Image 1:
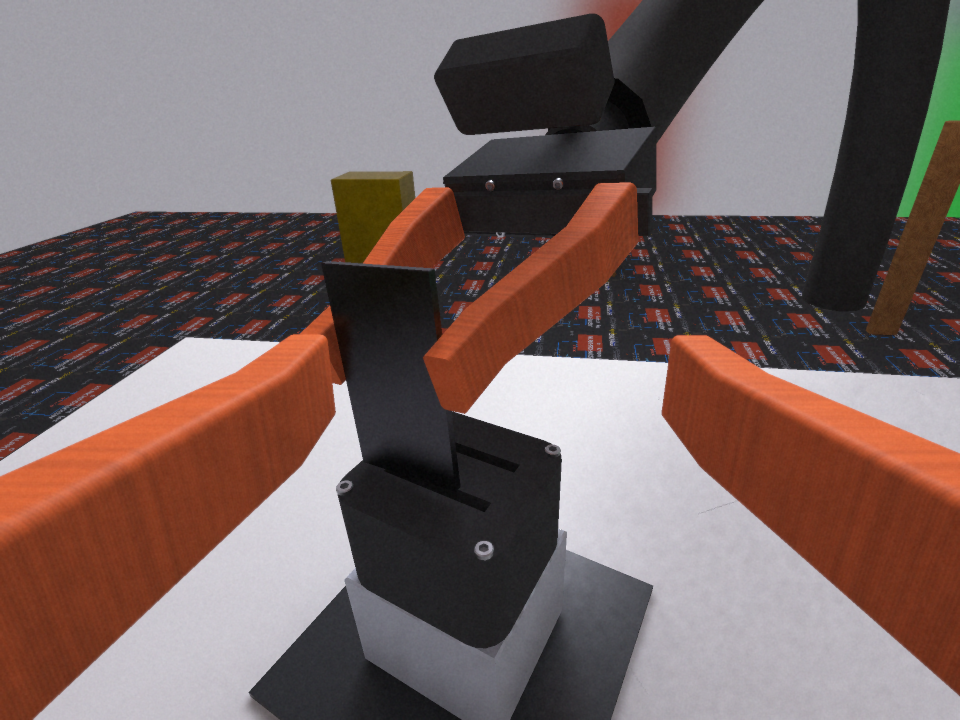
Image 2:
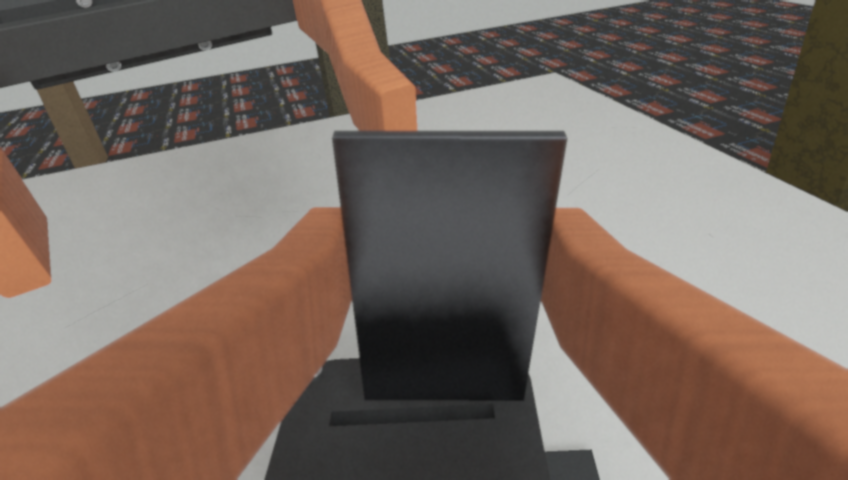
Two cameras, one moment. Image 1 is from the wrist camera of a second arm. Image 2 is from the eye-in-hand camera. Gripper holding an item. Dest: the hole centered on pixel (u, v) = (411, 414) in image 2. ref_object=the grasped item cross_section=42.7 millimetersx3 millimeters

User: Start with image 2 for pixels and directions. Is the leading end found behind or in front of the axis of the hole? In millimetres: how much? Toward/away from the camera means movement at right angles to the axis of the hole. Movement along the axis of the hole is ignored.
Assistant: 1.3 mm behind

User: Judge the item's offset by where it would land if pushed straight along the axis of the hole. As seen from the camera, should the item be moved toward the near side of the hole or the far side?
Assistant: near

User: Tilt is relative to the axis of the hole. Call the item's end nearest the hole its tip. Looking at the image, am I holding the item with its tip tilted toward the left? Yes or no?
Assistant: Yes

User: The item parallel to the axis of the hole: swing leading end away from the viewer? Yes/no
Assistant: No

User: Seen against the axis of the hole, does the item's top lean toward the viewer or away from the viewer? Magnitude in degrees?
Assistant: 4 deg toward

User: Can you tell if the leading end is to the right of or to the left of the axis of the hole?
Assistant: Right
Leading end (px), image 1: (409, 474)
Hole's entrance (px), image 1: (434, 486)
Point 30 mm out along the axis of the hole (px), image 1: (427, 419)
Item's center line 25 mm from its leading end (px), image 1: (399, 415)
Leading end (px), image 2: (444, 396)
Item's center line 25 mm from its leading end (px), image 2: (445, 332)
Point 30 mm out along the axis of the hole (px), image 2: (398, 333)
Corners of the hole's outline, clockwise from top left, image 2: (331, 411), (493, 403), (495, 418), (328, 426)
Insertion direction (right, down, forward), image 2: [0.08, 0.83, 0.55]
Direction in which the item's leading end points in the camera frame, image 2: [0.00, 0.80, 0.60]
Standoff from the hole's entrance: 3.8 mm
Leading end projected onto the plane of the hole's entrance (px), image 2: (445, 405)
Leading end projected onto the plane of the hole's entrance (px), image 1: (410, 482)

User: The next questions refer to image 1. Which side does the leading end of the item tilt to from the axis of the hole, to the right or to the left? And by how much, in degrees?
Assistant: 1 deg right

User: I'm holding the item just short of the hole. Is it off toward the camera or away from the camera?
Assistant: It's off away from the camera.

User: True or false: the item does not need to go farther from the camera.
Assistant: True
